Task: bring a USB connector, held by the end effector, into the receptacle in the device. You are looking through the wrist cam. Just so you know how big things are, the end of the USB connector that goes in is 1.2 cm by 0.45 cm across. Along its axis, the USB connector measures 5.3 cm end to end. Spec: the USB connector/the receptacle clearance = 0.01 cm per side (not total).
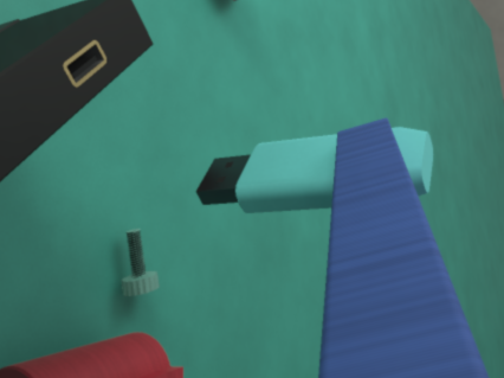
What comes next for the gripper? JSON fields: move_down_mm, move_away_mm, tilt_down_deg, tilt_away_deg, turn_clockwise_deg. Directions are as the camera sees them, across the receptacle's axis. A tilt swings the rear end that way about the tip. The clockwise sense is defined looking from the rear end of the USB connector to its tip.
{"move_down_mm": -33.6, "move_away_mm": -10.4, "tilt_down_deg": -2, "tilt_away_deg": -1, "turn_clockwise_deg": 4}
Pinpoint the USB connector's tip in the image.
[208, 181]
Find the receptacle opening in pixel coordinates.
[85, 62]
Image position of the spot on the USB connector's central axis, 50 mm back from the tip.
[412, 162]
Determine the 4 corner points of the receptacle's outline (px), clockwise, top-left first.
[65, 66], [95, 43], [104, 59], [75, 83]
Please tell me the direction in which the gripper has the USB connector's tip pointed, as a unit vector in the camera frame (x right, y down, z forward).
[-0.91, 0.15, 0.39]
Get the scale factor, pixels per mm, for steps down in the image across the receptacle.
4.1
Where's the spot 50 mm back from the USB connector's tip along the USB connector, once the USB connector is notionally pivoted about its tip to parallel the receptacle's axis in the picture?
[409, 154]
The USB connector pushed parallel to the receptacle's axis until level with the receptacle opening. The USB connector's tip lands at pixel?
[137, 190]
